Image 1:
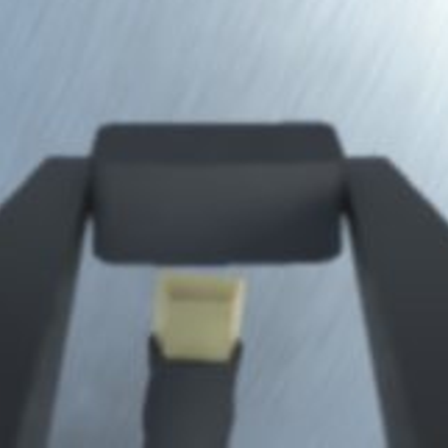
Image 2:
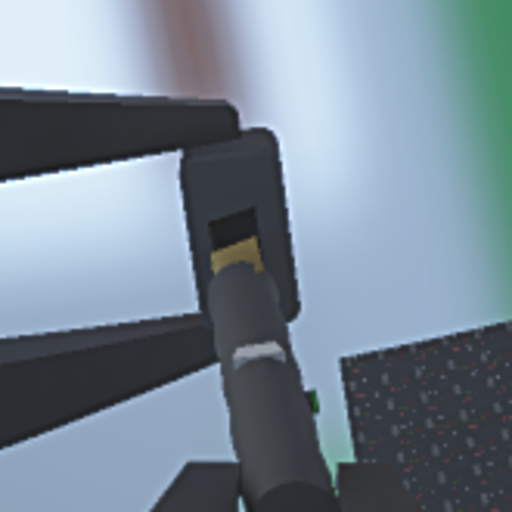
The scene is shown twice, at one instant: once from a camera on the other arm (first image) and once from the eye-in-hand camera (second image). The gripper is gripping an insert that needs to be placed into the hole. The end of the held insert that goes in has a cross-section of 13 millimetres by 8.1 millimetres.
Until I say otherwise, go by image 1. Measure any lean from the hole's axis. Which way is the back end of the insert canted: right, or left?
It's canted left.
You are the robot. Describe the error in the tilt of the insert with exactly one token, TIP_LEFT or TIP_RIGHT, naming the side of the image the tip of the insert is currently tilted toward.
TIP_RIGHT
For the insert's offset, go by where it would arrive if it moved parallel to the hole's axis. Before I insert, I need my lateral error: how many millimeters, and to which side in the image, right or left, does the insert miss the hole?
2.5 mm, left
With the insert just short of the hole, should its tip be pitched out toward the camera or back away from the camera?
Back away from the camera
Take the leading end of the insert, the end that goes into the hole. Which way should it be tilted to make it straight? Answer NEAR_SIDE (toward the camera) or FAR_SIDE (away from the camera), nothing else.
FAR_SIDE
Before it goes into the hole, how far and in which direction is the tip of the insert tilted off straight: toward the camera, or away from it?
4.5° toward the camera
